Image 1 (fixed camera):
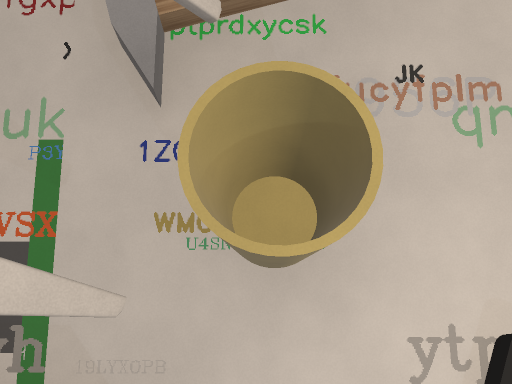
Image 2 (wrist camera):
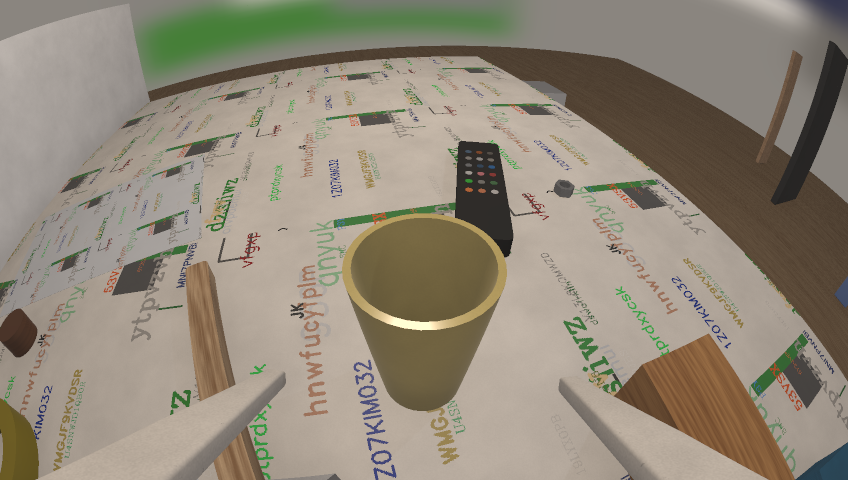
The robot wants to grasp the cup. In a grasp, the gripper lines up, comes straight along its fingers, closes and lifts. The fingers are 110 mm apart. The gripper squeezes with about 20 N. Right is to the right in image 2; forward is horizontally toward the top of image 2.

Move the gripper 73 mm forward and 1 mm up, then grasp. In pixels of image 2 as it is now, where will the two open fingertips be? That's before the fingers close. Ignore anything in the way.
[318, 254] and [527, 258]

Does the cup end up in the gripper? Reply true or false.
true
